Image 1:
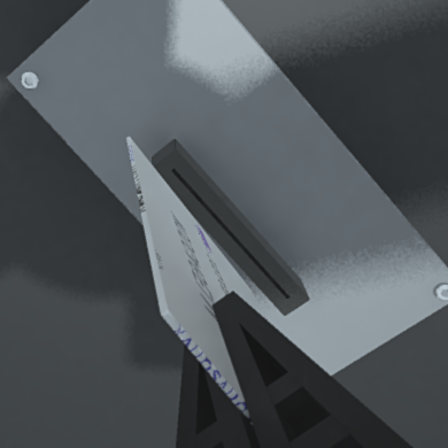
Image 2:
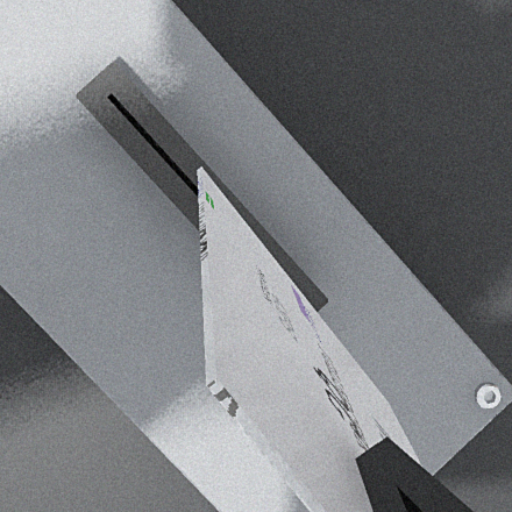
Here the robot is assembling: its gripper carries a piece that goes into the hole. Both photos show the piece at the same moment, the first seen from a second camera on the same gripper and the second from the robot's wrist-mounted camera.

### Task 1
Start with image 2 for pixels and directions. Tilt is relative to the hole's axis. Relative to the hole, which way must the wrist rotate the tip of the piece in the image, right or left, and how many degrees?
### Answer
Left, 6 degrees
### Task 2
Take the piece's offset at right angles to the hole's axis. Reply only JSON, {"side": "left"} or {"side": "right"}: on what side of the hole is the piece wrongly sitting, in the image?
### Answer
{"side": "right"}
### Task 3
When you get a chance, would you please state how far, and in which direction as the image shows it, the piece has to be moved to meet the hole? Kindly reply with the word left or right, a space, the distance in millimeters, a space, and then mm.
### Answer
left 13.7 mm
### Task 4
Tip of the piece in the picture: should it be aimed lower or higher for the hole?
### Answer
lower
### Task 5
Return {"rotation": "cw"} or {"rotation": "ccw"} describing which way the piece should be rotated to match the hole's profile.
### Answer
{"rotation": "ccw"}
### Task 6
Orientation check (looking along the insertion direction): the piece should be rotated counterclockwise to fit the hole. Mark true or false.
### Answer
True
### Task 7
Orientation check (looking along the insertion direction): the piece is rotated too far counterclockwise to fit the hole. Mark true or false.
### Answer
False
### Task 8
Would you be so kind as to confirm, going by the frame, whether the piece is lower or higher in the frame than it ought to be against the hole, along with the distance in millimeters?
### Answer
Lower, 13.6 mm
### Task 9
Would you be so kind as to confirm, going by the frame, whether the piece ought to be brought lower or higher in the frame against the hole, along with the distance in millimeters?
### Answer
Higher, 13.6 mm
